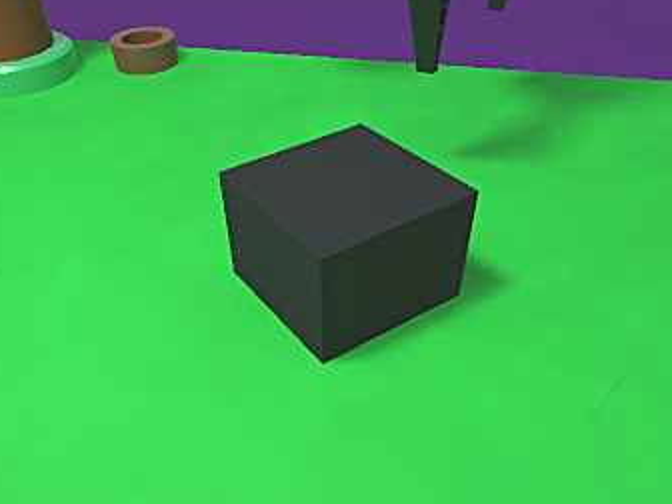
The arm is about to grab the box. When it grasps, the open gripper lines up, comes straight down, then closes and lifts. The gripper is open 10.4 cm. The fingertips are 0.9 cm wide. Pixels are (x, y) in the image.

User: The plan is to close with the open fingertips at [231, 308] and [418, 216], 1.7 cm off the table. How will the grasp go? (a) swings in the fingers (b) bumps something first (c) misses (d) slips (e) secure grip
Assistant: e
